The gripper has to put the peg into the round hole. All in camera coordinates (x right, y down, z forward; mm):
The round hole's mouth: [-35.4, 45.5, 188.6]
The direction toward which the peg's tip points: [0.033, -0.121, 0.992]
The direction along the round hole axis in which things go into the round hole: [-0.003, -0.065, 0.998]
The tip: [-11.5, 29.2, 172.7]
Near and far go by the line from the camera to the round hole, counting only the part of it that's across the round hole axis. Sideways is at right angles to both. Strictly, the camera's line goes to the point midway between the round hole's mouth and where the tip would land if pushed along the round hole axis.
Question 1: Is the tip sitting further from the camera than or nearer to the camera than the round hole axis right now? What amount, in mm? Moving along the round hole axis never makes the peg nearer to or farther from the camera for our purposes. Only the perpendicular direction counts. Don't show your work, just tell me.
nearer, 25.8 mm
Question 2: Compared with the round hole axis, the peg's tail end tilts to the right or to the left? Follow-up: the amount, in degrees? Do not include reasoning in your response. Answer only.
0°
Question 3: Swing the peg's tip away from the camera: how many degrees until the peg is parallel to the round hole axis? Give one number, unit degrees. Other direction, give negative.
4
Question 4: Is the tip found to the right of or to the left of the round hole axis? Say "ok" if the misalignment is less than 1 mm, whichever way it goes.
right
